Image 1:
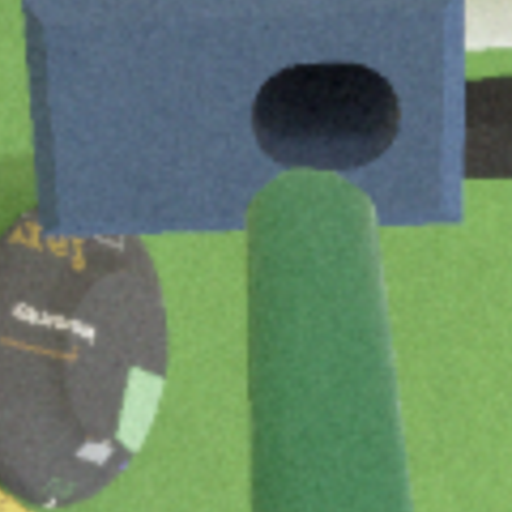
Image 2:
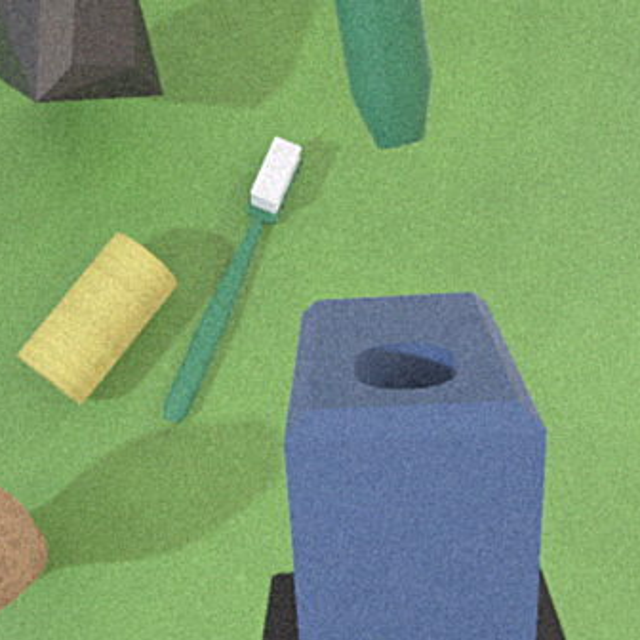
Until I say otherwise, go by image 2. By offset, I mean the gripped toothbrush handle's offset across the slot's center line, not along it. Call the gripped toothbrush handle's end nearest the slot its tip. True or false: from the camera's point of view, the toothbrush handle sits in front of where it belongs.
False

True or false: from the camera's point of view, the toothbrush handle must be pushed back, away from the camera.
False

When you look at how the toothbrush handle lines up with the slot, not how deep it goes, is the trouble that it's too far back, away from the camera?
Yes

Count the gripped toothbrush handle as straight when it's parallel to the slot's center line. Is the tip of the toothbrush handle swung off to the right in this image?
Yes.

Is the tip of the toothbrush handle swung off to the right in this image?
Yes.

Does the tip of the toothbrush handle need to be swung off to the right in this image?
No.
